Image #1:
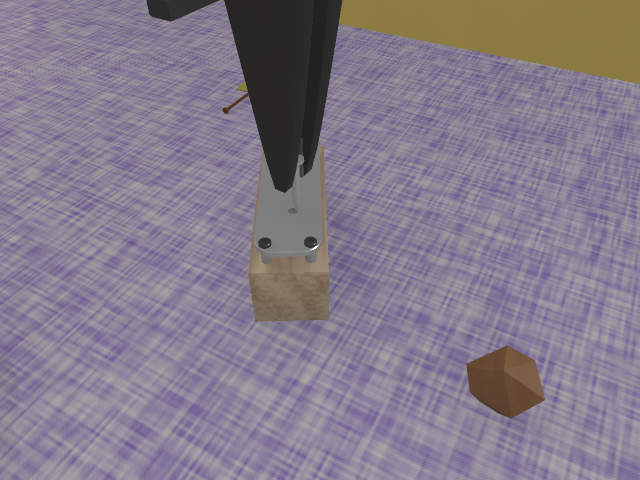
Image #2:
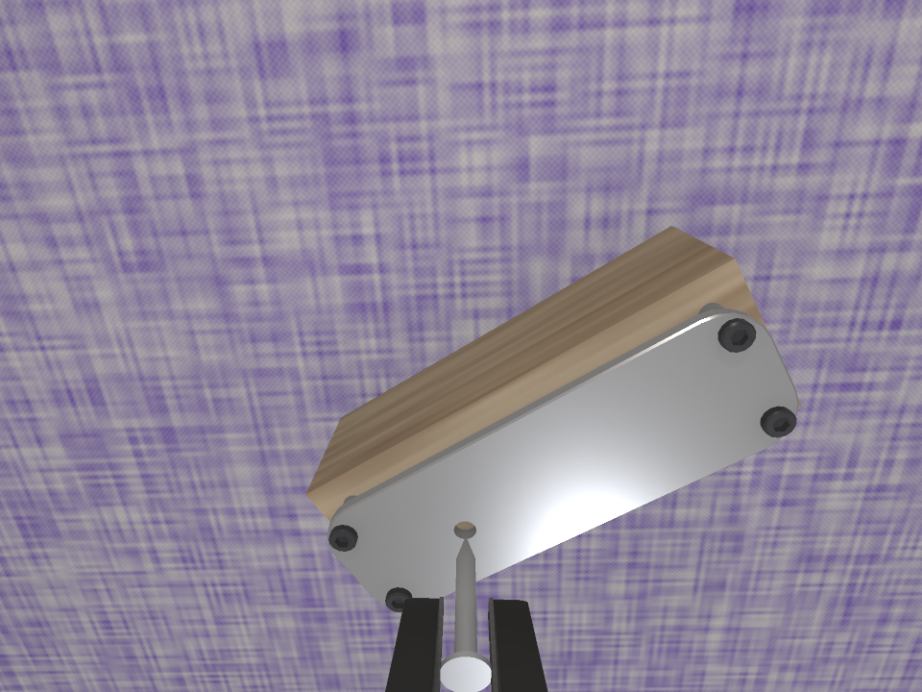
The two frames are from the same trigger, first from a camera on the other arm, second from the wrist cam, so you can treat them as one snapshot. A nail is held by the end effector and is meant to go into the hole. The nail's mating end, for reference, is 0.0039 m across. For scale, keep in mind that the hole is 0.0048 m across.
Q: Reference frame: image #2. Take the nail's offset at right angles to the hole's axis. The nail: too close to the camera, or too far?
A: Too far
